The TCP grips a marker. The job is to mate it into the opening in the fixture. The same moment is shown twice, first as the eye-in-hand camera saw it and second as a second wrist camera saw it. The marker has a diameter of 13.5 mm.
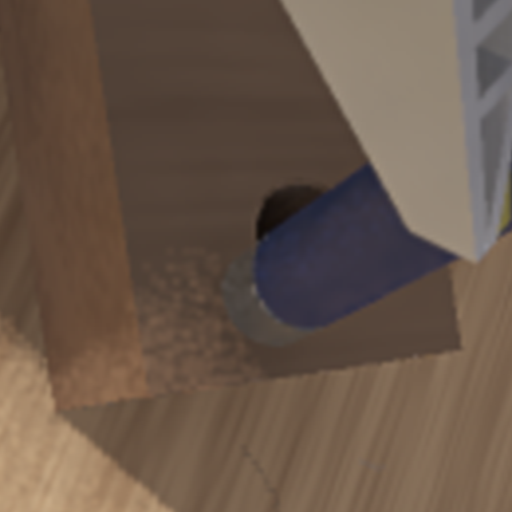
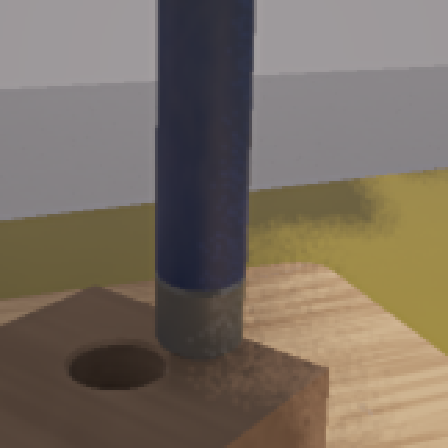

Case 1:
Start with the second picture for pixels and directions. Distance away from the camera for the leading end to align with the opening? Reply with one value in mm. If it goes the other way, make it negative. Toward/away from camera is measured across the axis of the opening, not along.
-0.7
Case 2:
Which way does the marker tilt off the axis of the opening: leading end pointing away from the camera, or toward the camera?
Away
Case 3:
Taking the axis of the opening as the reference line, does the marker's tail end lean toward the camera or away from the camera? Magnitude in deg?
8° toward
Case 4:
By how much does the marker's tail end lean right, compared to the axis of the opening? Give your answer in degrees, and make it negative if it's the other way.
-1
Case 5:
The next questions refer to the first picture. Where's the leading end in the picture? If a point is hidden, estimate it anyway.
(269, 297)
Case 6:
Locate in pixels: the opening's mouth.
(306, 235)
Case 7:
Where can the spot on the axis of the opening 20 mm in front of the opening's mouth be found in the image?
(383, 209)
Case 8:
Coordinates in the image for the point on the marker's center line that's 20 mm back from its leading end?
(331, 259)
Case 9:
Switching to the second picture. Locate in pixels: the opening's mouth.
(117, 362)
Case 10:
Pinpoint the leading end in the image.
(199, 337)
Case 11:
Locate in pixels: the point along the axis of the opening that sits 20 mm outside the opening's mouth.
(119, 234)
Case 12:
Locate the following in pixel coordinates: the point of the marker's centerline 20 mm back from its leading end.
(201, 216)
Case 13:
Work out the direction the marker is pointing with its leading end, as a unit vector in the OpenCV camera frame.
[-0.03, 0.96, 0.29]
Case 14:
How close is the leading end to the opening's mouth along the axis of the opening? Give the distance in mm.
3.7 mm
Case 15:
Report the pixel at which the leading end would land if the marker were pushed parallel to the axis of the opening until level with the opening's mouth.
(198, 360)
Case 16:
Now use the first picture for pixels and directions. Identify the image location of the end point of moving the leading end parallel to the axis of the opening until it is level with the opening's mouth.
(257, 300)
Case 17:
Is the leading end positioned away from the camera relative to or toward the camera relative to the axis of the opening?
Toward
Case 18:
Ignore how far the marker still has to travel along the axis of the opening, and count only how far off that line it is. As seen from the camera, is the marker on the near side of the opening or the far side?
near
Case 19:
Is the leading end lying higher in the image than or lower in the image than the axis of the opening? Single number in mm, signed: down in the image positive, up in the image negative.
6.6
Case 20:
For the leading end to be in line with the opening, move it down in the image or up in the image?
Up
